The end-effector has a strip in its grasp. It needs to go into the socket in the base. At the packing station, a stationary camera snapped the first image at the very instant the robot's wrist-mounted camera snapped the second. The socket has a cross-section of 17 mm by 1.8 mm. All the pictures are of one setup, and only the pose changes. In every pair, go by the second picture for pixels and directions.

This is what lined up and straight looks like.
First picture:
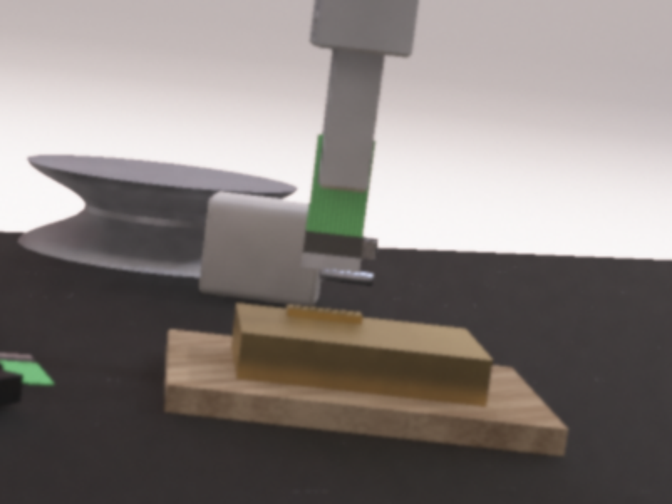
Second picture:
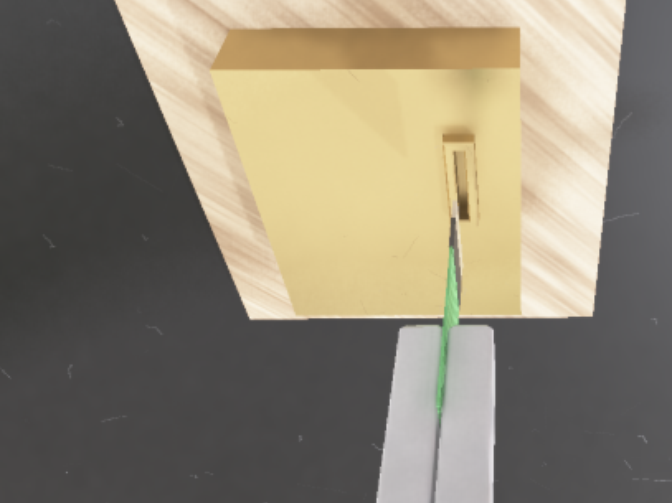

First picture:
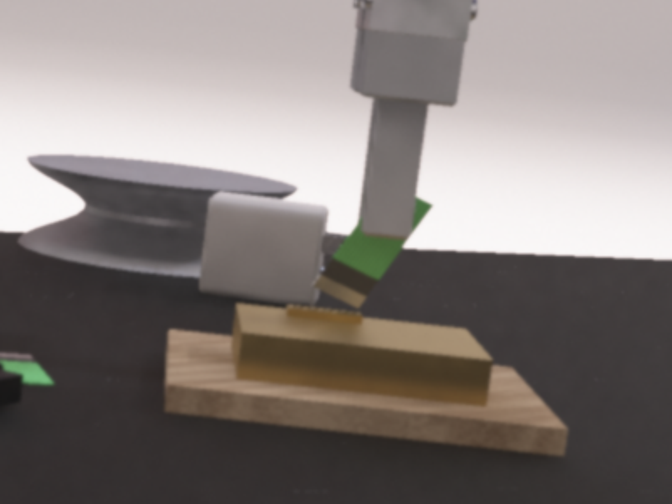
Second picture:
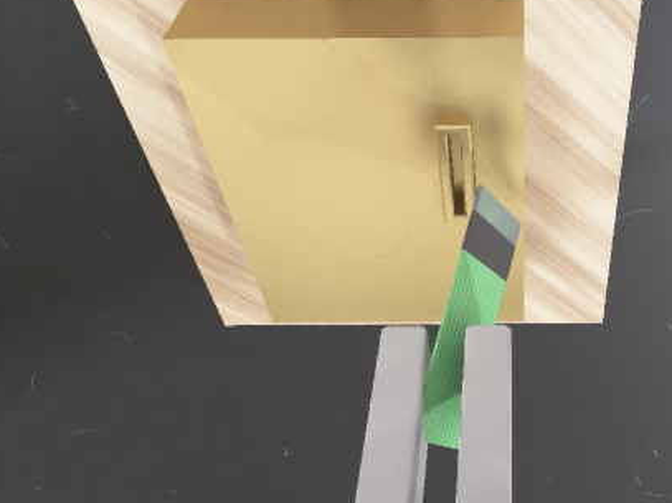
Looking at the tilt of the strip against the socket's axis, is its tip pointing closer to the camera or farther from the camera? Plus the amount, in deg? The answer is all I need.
Closer, 28°

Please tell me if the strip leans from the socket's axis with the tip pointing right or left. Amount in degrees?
Right, 12°
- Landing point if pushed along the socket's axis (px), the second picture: (501, 191)
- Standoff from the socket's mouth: 0.003 m

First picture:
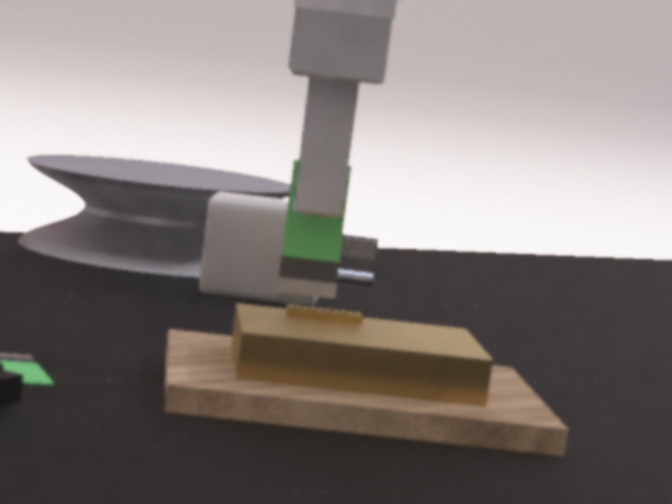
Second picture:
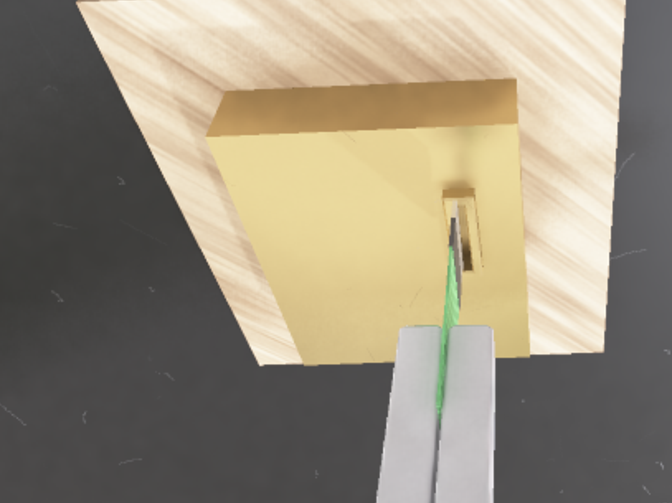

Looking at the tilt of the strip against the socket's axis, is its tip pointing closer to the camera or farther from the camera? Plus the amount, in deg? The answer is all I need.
0°

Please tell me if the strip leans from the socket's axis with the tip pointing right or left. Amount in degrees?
Right, 1°
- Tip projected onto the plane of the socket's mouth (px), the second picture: (458, 218)
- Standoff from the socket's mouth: 0.004 m

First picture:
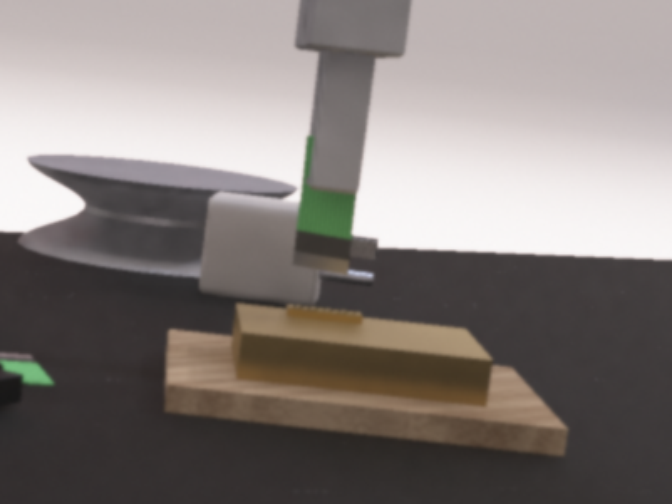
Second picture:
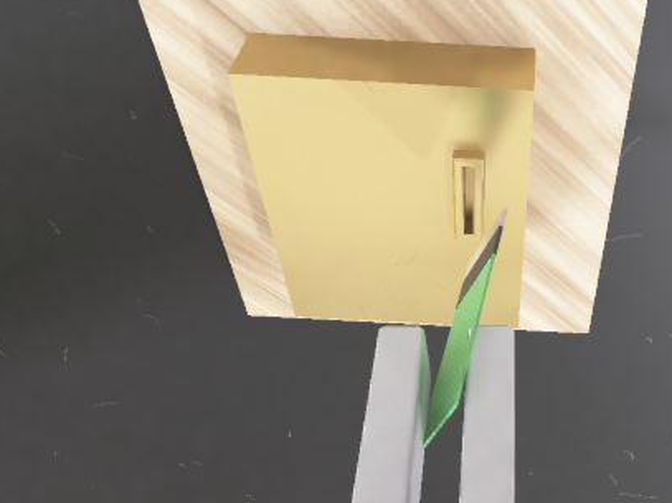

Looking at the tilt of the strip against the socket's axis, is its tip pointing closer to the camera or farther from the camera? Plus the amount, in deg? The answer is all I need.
Farther, 1°

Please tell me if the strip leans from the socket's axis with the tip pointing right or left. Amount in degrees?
Right, 7°
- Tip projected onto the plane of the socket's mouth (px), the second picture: (491, 195)
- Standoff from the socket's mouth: 0.010 m

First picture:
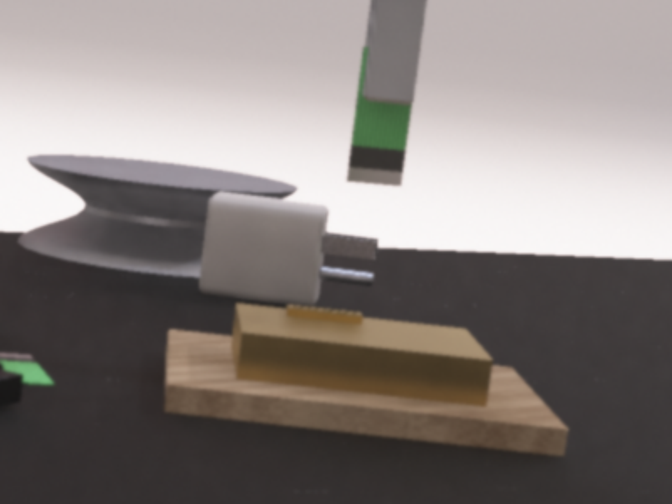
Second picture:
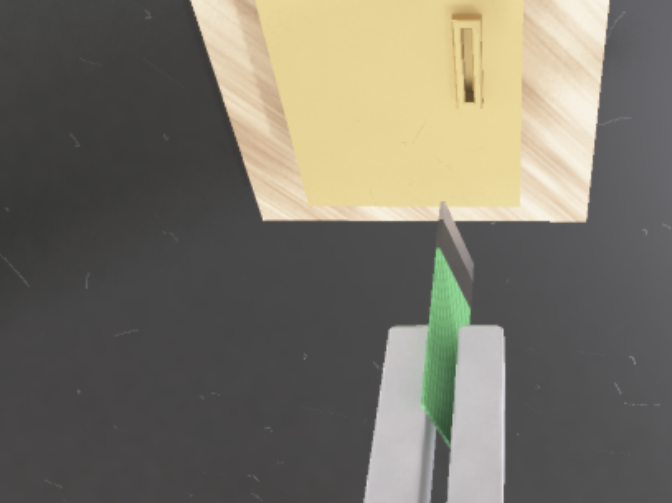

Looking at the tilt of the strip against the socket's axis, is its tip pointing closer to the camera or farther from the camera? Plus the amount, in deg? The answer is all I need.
0°

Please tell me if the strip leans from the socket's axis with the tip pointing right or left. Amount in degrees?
0°
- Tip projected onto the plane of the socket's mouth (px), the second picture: (467, 104)
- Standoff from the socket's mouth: 0.036 m

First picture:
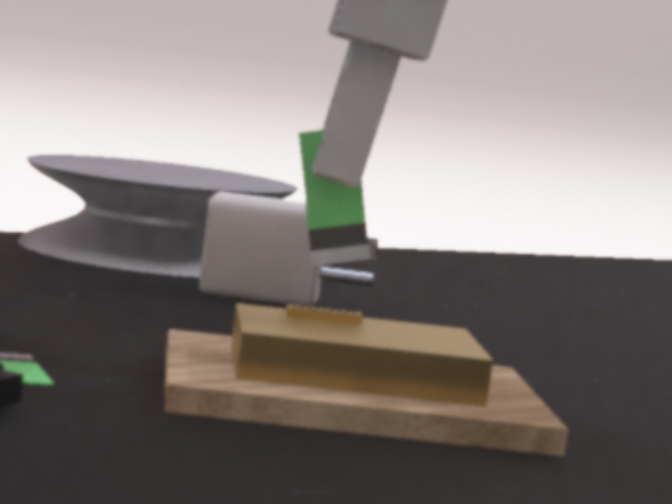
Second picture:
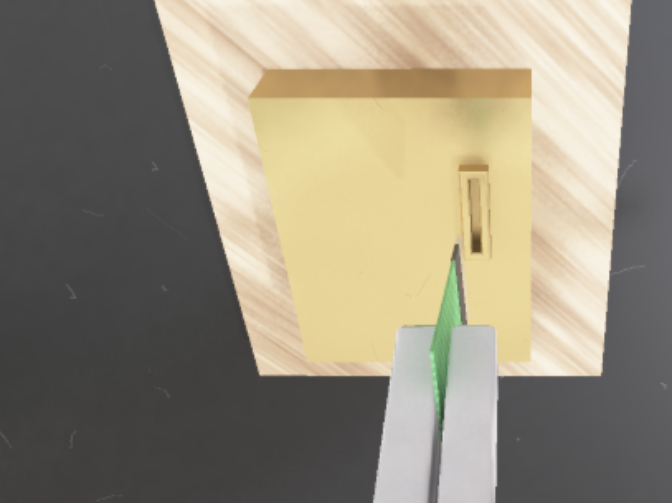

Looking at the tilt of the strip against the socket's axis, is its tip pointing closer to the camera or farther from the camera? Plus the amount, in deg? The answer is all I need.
Farther, 13°

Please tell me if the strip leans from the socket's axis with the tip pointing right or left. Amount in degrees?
Right, 2°
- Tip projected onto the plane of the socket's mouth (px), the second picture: (468, 229)
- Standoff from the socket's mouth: 0.014 m
